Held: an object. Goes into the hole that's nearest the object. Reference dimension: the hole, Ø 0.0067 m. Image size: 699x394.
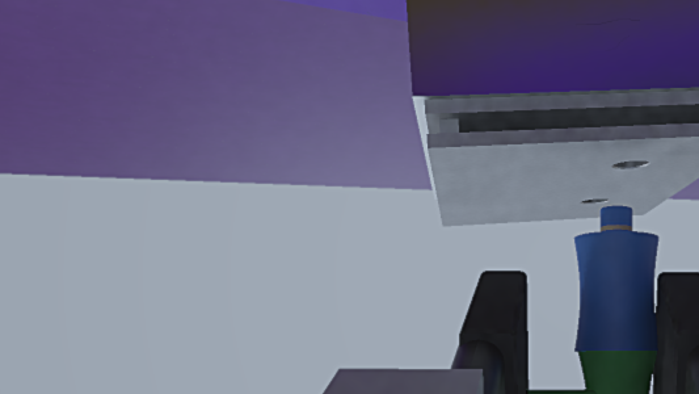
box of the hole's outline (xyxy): [612, 160, 648, 168]
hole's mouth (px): [630, 164]
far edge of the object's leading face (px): [616, 211]
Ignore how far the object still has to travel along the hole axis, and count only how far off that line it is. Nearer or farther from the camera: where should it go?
farther
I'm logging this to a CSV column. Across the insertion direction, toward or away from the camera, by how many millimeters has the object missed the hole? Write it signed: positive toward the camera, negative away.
3
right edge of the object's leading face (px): [632, 208]
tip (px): [616, 208]
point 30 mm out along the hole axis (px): [644, 326]
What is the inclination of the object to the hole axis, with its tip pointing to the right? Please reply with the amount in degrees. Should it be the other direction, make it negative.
4
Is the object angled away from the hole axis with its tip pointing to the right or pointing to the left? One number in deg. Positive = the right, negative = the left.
4
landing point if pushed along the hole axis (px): [612, 162]
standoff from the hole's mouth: 8 mm
